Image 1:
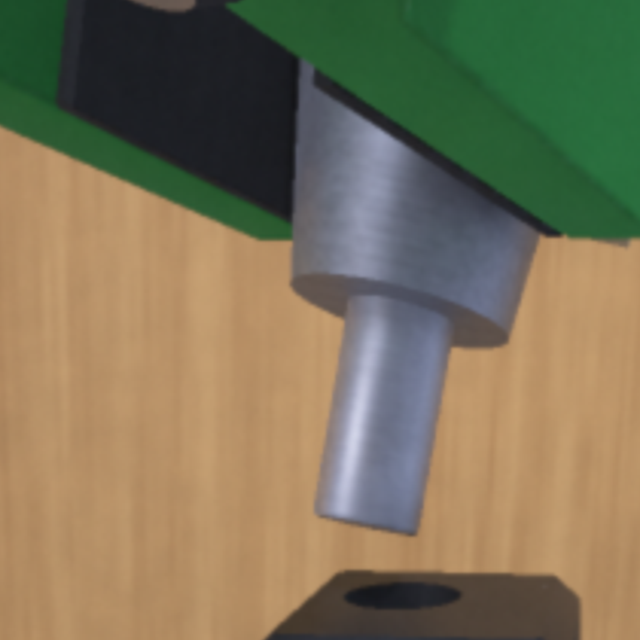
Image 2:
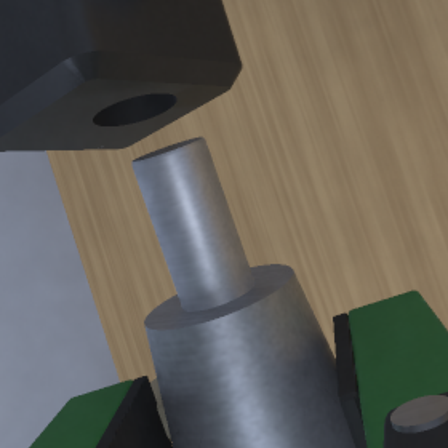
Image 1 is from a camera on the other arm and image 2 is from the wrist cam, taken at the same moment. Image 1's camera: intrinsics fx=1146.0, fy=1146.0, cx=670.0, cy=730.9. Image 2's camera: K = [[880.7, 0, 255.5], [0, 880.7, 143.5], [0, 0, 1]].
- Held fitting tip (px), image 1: (365, 525)
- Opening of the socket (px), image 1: (403, 595)
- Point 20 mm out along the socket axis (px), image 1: (390, 354)
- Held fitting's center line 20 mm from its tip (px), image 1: (406, 290)
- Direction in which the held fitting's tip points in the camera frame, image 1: [-0.19, 0.98, 0.07]
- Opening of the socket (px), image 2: (135, 110)
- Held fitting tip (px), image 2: (167, 149)
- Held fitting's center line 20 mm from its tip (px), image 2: (224, 310)
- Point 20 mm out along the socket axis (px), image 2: (181, 275)
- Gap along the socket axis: 6.0 mm
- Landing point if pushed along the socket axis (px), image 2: (153, 100)
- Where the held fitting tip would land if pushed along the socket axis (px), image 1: (370, 593)
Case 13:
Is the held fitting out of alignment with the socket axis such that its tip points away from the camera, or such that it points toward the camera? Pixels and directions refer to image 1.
Toward
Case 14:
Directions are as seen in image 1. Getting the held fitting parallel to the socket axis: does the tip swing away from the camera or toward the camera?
Away
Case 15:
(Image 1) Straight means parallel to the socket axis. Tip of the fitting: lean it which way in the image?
Right
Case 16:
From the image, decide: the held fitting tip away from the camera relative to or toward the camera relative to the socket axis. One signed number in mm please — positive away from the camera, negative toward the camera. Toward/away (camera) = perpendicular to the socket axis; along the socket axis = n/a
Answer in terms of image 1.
0.9
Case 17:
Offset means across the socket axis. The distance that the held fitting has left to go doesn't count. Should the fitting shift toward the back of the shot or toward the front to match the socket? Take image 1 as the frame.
Toward the front
